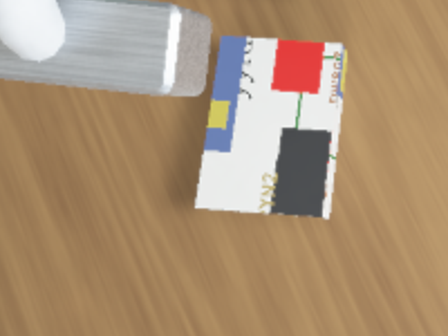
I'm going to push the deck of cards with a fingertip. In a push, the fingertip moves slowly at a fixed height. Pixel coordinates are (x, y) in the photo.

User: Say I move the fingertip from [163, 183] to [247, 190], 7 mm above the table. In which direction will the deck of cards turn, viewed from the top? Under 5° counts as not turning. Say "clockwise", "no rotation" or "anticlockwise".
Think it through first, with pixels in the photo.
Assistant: In the photo, it goes mostly right.
The center of mass is at [275, 126].
The push's line passes below the center of mass.
Pushing right, below the center of mass, turns it counterclockwise.
Answer: anticlockwise
